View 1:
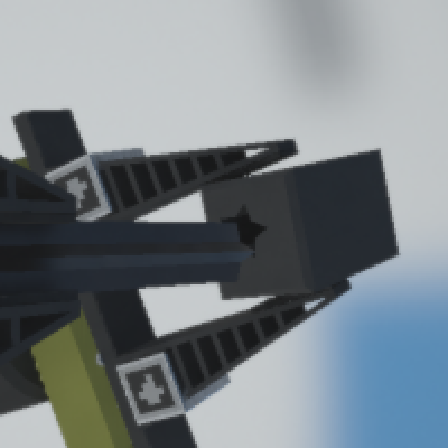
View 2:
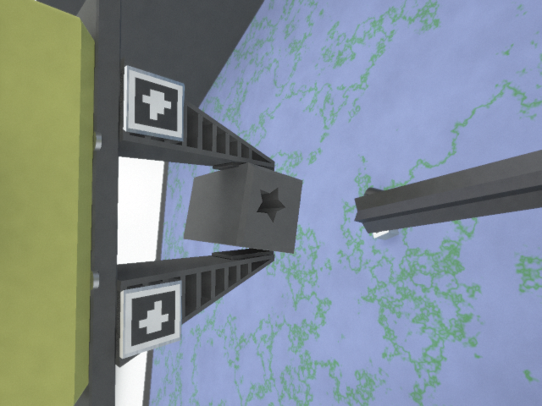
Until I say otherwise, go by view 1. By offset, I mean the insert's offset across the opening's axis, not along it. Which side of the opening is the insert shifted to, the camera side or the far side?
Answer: The camera side, 14.8 mm.
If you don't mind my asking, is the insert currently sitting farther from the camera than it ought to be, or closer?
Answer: closer
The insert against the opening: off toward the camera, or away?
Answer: toward the camera
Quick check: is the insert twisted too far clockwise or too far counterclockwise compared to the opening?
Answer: clockwise
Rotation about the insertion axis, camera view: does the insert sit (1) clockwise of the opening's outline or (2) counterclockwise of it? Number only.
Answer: 1
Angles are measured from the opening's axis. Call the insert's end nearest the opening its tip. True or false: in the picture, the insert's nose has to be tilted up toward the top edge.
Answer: True
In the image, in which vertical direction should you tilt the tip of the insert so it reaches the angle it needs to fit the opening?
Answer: Up
